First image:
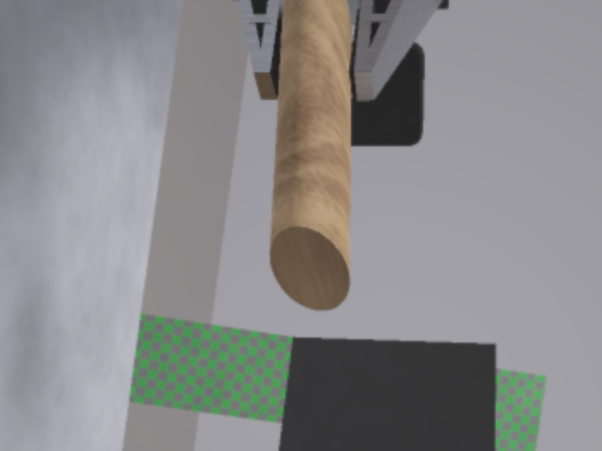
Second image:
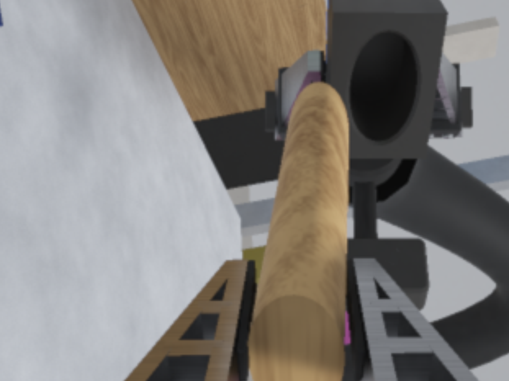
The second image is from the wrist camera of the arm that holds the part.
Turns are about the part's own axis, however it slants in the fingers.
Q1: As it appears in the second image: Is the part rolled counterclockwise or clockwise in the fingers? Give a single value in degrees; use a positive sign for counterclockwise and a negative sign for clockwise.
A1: 0
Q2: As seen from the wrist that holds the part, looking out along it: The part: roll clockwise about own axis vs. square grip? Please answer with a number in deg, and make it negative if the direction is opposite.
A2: 0
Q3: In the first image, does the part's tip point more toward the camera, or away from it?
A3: Toward
